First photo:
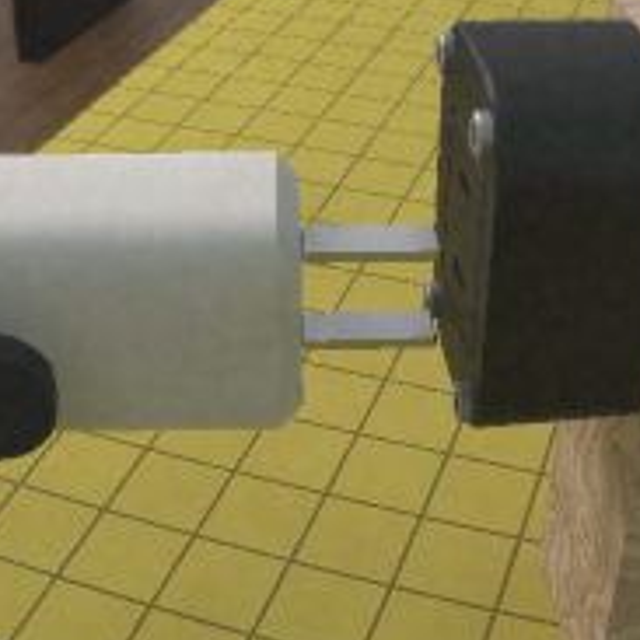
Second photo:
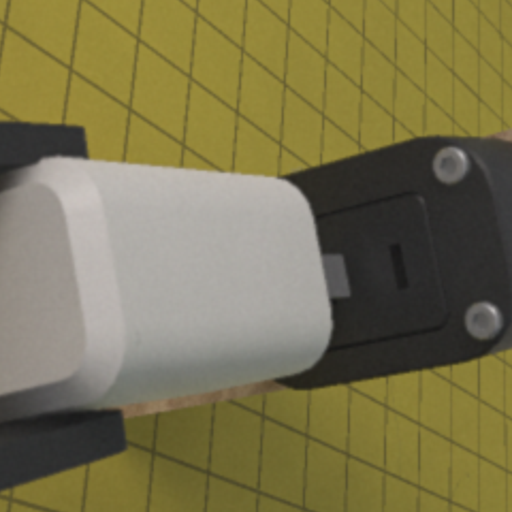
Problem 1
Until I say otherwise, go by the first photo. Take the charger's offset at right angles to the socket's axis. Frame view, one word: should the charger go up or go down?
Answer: up

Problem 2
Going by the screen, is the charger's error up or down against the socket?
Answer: The error is down on the screen.

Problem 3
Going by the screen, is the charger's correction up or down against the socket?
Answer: The correction is up on the screen.

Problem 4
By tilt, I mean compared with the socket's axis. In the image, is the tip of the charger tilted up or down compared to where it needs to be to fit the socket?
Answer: down

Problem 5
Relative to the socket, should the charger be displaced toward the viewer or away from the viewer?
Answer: Toward the viewer

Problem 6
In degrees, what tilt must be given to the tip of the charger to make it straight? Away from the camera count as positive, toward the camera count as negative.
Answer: +3°

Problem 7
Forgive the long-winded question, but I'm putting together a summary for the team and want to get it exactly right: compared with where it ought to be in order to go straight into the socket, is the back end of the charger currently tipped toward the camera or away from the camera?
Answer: Away
